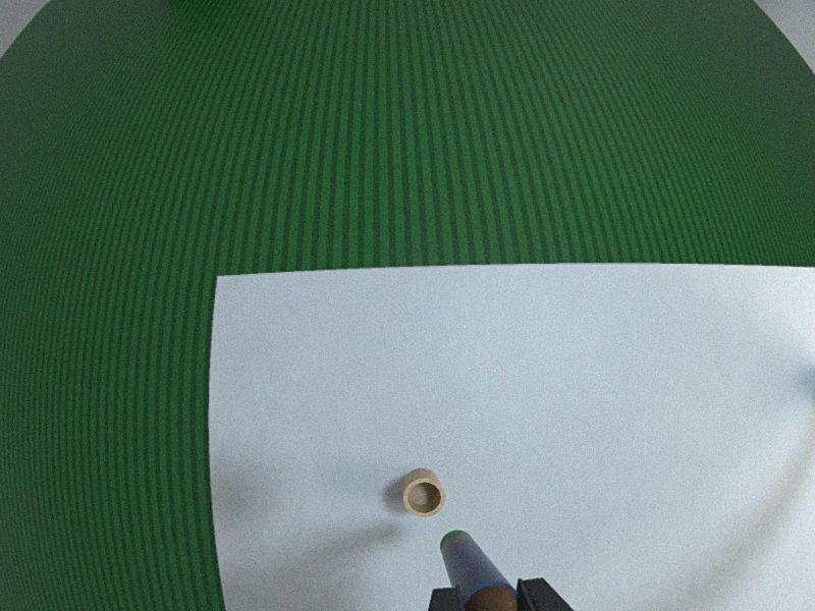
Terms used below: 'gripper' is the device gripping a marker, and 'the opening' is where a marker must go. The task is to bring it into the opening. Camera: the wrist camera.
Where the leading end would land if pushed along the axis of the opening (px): (445, 517)
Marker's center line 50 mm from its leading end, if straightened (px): (475, 592)

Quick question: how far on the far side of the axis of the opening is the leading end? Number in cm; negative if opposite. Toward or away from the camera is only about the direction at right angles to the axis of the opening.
1.60

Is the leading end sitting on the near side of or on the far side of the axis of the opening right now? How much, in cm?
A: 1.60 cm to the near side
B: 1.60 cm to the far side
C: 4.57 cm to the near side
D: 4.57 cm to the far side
B

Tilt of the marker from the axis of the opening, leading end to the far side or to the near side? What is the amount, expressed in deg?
Far side, 9°

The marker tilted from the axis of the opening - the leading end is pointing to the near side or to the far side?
Far side
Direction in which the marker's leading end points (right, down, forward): [0.03, 0.42, 0.91]
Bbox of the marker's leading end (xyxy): [441, 531, 471, 558]

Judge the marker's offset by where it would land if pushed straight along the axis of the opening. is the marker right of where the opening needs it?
yes

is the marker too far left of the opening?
no
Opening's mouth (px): (424, 497)
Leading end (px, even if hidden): (456, 545)

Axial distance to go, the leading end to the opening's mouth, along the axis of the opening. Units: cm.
Can't tell exactly from nearly end-on: roughly 3.40 to 5.80 cm. A look from the side would settle it.
